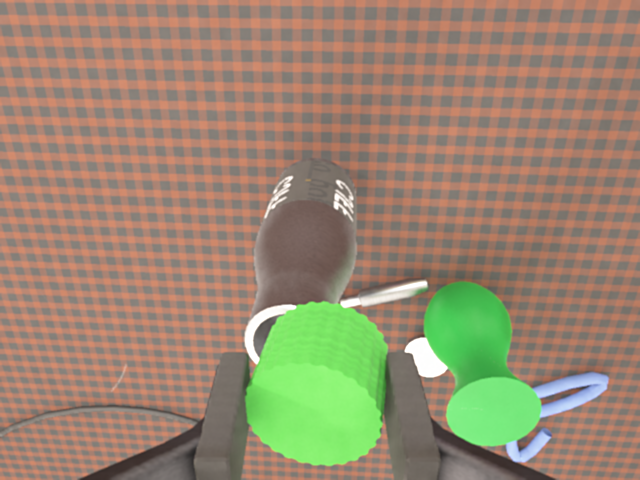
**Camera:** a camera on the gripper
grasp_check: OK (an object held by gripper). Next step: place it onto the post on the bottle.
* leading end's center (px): (327, 351)
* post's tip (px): (289, 344)
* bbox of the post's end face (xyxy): [246, 308, 332, 377]
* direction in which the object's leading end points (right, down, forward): [0.18, -0.48, 0.86]
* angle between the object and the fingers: 11°
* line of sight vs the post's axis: 39°
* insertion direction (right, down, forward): [0.06, -0.46, 0.89]
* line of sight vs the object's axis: 42°

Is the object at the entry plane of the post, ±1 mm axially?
no
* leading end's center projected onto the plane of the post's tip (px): (329, 327)

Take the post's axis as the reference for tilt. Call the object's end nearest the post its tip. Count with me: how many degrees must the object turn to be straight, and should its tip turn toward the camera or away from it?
2 degrees, away from the camera.

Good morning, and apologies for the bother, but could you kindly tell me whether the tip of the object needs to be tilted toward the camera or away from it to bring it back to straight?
Away

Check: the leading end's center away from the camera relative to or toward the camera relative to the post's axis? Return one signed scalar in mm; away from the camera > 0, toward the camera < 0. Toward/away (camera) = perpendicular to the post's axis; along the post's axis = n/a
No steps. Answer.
-8

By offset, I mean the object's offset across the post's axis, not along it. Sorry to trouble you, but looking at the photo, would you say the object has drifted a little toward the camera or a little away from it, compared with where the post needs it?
toward

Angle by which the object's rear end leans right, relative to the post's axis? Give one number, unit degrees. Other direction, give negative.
-6
